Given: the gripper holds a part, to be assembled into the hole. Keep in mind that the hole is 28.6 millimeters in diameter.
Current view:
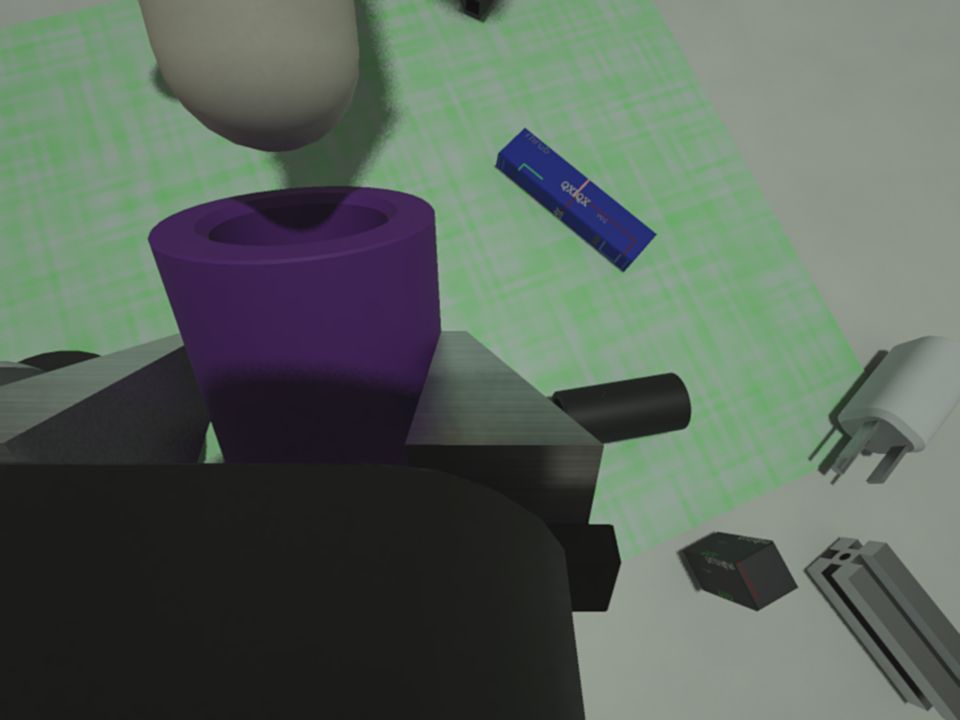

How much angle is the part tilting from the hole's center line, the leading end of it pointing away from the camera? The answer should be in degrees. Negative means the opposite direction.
-1

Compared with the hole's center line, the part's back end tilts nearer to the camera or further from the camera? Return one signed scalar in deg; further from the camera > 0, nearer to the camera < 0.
1

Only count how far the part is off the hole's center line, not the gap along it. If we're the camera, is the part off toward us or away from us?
away from us

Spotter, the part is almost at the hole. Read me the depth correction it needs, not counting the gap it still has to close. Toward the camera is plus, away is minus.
+2 mm
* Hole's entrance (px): [300, 215]
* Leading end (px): [279, 149]
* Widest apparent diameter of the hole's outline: 182 px
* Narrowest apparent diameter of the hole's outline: 44 px
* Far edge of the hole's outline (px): [296, 196]
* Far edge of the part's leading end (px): [278, 147]
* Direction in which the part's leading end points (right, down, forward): [0.00, 0.87, 0.50]
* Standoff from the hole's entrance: 10 mm
